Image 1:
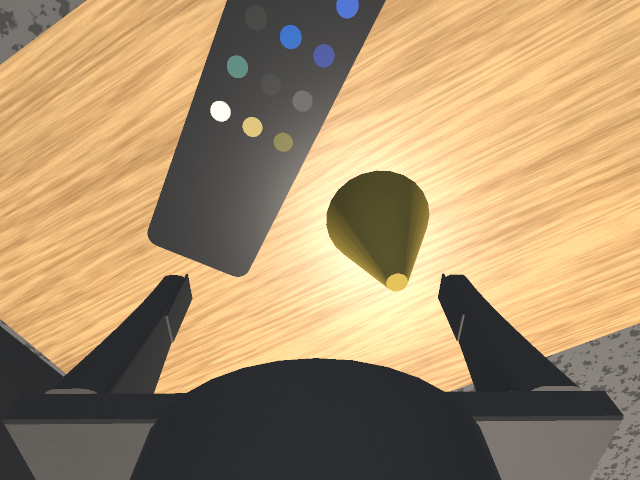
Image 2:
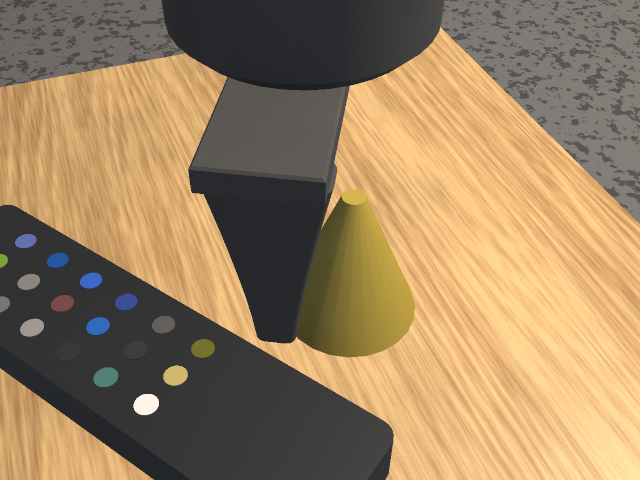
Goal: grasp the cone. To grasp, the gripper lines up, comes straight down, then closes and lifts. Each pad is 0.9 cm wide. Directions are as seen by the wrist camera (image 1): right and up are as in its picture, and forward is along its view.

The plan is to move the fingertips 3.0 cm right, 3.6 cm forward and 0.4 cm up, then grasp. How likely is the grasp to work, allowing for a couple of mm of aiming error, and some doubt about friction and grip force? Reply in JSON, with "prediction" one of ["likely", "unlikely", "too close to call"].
{"prediction": "likely"}

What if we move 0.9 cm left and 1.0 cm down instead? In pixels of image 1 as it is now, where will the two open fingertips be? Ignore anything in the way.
[158, 320] and [407, 319]

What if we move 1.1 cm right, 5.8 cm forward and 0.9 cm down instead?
[258, 291] and [425, 291]

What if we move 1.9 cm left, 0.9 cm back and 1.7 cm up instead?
[110, 228] and [379, 228]

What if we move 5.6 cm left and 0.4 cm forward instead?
[7, 285] and [250, 284]

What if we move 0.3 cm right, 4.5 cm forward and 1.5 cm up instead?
[232, 237] and [413, 237]

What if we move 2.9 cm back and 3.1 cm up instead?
[148, 158] and [478, 158]

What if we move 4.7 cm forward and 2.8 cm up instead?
[227, 205] and [405, 205]
